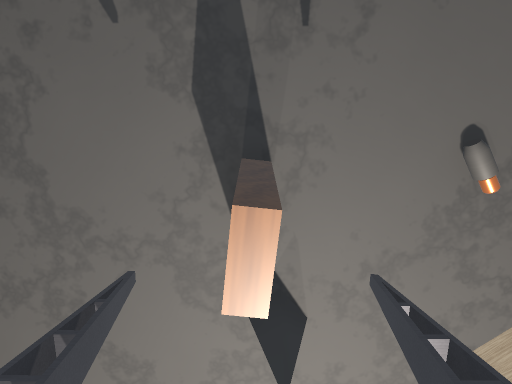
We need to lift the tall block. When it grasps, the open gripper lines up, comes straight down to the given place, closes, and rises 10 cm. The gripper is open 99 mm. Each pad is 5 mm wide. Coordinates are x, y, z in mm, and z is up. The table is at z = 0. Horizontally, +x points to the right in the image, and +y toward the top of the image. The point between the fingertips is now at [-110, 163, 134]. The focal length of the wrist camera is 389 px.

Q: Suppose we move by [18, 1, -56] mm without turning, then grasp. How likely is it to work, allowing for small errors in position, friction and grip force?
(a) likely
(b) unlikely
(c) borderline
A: a
